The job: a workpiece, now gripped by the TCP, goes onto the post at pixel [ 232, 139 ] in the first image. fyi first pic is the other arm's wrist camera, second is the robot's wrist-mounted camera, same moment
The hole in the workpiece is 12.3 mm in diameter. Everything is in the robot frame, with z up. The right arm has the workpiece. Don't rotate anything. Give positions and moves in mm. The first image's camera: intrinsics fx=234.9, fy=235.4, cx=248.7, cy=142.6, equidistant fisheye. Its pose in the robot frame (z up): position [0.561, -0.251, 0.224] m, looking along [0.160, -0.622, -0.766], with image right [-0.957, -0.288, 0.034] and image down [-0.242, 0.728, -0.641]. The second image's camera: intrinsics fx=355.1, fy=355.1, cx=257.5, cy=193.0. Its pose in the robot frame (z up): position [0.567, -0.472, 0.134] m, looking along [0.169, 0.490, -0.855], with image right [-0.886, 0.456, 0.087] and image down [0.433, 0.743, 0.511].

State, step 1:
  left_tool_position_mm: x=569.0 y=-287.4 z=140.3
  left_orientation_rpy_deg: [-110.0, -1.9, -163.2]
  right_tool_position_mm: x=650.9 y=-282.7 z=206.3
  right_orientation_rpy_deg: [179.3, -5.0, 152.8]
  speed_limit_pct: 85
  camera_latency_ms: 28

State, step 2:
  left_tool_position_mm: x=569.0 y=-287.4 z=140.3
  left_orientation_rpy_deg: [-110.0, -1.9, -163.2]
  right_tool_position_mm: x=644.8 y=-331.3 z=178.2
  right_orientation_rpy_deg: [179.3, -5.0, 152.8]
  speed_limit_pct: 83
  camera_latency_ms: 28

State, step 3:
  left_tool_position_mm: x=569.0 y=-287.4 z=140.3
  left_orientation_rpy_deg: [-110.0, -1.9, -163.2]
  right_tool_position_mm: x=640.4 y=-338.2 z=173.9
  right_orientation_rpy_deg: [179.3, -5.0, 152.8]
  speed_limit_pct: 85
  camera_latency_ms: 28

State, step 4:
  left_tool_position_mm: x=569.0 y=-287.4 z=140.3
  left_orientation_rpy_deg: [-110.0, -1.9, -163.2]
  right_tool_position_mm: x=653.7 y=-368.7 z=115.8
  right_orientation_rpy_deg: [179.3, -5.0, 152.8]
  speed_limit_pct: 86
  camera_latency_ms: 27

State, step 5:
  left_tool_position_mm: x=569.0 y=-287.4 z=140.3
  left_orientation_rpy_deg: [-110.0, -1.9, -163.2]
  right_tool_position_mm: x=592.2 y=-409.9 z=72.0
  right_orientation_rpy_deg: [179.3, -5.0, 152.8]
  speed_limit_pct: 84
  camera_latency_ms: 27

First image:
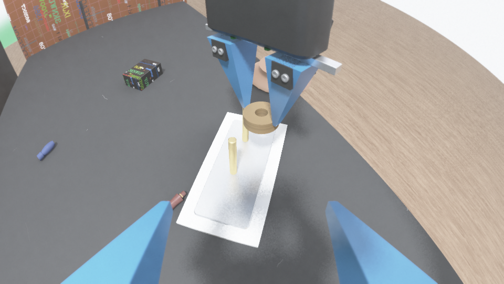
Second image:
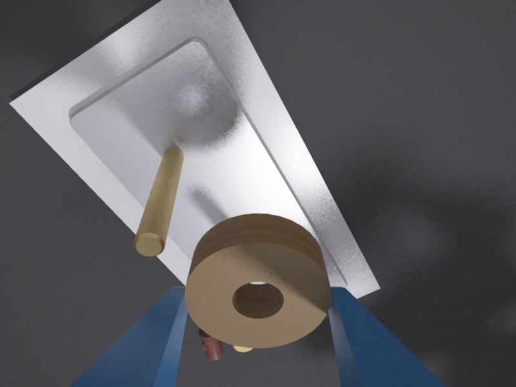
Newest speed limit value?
84%
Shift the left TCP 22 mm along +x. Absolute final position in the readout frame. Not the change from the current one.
x=591.0 y=-287.4 z=140.3
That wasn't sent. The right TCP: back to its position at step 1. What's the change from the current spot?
x=58.7 y=127.2 z=134.3
